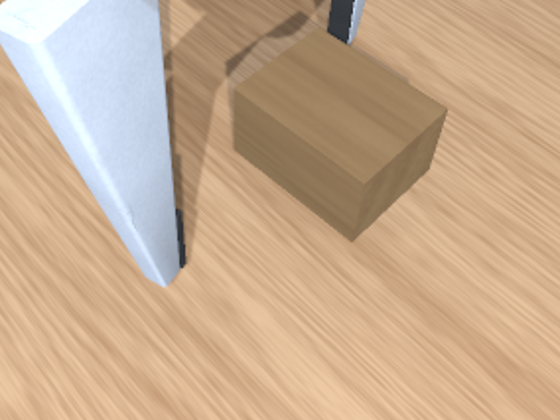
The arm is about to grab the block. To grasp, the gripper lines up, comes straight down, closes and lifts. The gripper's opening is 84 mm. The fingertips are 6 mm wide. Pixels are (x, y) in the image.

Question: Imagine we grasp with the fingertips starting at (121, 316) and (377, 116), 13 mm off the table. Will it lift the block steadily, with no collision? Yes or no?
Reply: No
